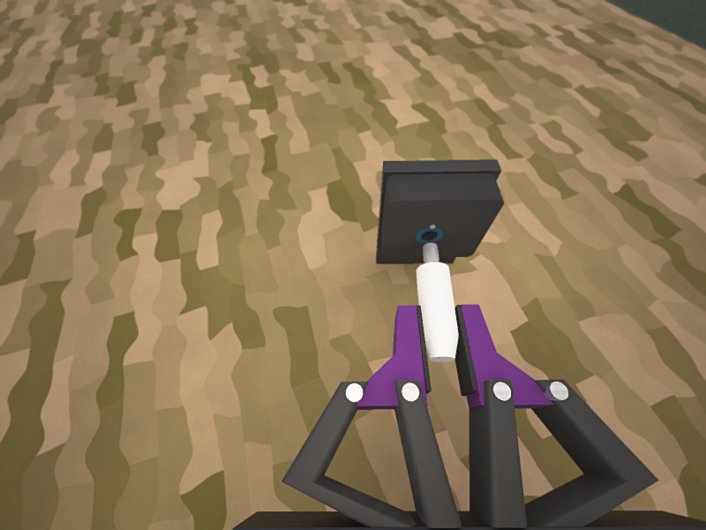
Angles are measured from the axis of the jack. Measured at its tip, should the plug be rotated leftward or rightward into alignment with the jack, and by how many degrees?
Leftward, 3°

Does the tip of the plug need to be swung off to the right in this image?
No.

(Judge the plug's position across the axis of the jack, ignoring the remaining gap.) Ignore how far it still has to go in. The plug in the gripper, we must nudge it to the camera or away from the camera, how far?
To the camera, 1.6 mm.
